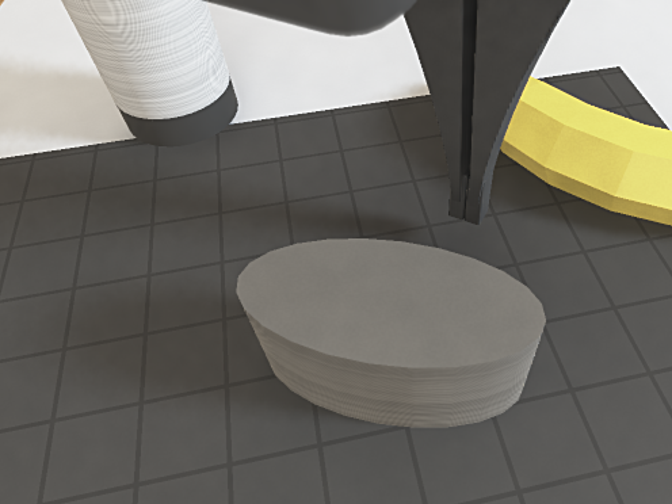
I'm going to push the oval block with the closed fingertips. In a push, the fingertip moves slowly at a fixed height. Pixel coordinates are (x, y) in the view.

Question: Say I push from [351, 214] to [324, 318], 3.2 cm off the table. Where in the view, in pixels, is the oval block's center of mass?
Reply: [390, 334]

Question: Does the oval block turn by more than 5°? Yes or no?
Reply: Yes
